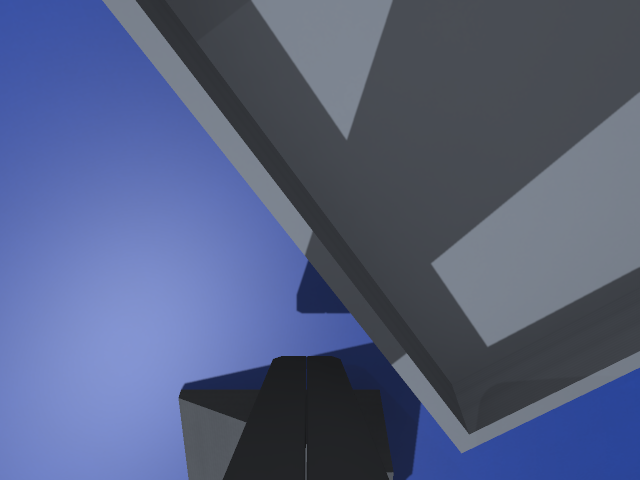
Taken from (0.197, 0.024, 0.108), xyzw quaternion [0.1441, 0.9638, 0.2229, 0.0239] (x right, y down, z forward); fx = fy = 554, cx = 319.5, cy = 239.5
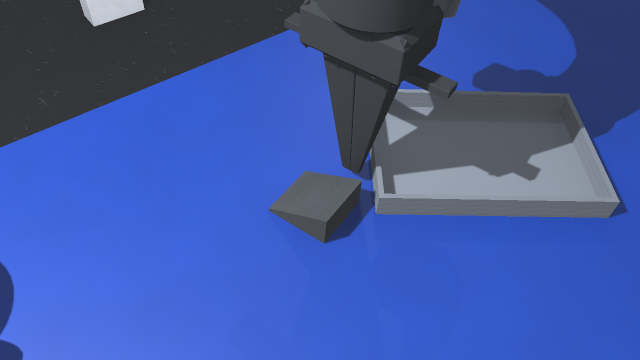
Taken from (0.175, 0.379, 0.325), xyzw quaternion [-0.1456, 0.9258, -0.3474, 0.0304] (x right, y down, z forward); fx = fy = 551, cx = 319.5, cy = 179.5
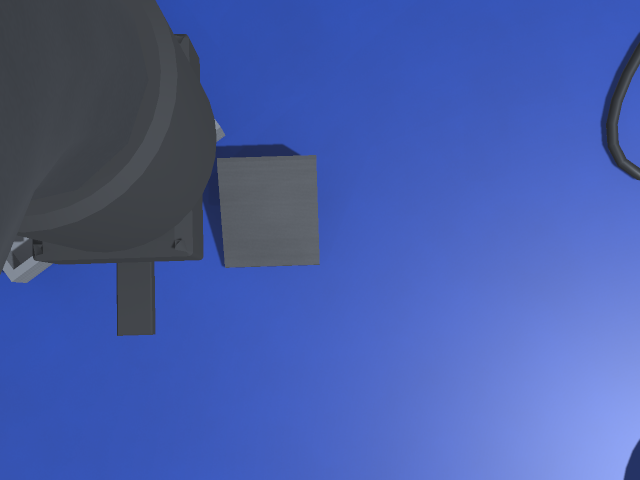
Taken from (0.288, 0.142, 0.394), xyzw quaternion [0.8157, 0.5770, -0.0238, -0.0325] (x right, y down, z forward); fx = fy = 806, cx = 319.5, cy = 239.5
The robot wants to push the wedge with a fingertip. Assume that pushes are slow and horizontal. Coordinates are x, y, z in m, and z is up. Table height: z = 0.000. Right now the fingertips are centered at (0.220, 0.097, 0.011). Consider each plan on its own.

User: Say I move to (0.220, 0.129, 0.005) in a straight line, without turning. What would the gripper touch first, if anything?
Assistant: The wedge

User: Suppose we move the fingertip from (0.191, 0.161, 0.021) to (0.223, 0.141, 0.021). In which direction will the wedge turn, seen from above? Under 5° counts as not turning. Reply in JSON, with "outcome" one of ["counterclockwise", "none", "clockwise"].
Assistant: {"outcome": "none"}

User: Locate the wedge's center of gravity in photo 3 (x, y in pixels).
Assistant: (269, 200)

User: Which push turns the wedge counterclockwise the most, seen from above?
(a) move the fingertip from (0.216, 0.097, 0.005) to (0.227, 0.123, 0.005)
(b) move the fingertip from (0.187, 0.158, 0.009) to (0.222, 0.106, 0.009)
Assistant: (b)

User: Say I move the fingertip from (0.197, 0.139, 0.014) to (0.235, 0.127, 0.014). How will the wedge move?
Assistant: It slides, and turns counterclockwise by about 25° (seen from above).
